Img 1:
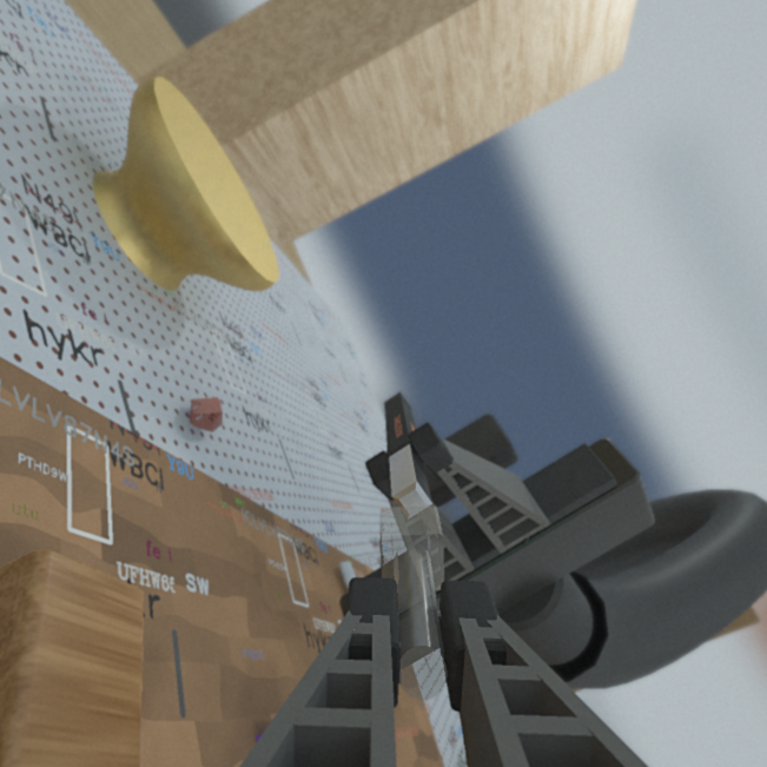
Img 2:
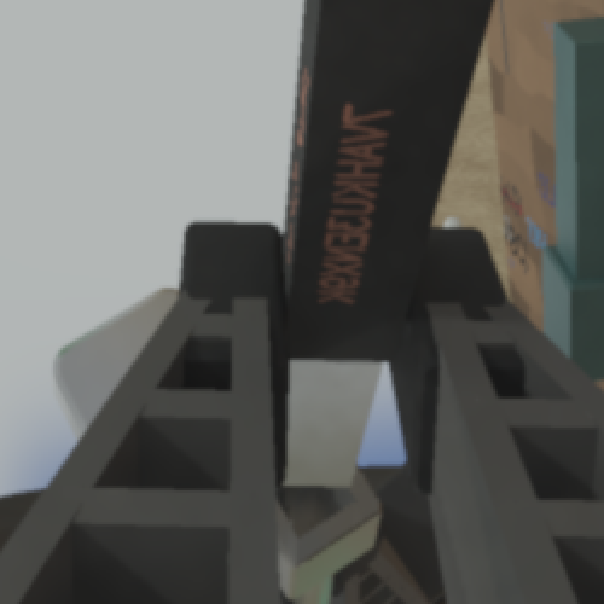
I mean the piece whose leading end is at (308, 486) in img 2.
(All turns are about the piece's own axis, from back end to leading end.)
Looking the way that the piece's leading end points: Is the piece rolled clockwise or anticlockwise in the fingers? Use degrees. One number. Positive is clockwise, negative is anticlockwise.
-5
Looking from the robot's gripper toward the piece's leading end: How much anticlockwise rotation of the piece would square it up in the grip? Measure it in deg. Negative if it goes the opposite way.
-5
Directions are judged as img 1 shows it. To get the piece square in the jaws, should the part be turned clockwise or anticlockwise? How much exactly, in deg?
Clockwise, 5 degrees
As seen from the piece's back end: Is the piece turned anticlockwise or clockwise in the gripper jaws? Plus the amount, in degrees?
Anticlockwise, 5 degrees
